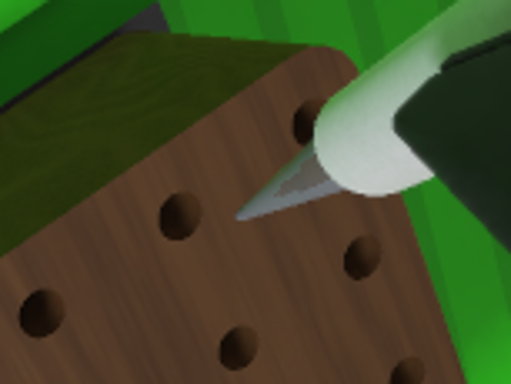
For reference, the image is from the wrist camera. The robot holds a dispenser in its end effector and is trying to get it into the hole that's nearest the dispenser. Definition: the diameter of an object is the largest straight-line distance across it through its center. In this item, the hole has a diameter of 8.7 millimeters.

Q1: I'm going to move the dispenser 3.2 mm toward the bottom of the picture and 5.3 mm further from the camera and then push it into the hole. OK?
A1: Not yet. Tilt the dispenser's back end 12.1° toward the bottom of the picture and 30.1° further from the camera, pivoting on its tip. Then make that move, and guide it straight in.
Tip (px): (240, 215)
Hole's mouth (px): (180, 216)
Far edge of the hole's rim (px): (199, 222)
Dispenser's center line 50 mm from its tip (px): (364, 143)
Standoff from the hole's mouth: 20.3 mm
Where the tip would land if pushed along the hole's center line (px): (161, 190)
